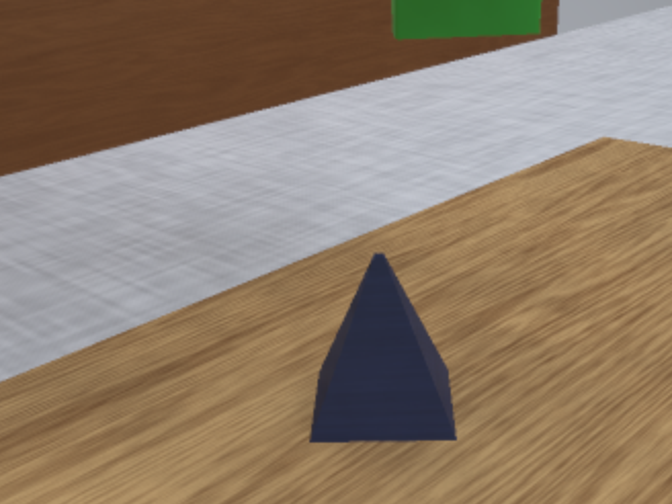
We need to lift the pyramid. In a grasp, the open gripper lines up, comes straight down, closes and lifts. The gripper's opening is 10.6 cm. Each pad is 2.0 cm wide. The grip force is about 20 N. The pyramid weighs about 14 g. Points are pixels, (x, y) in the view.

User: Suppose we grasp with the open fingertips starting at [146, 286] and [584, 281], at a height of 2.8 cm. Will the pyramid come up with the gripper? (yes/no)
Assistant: yes
